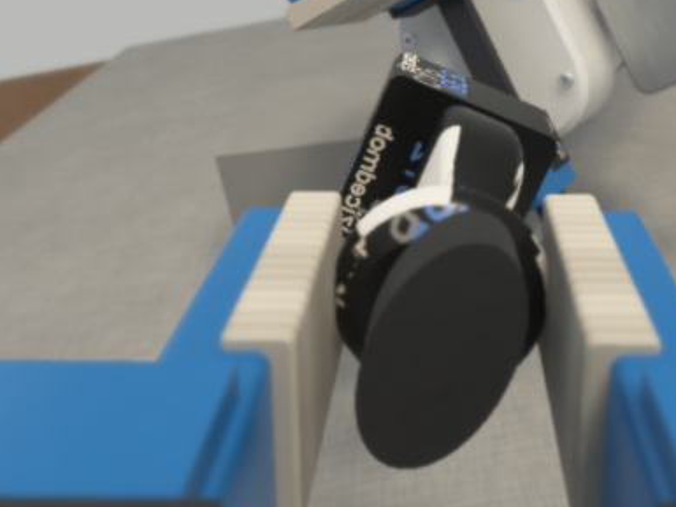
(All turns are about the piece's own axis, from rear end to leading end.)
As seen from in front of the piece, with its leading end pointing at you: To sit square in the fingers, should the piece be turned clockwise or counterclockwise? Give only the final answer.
Clockwise
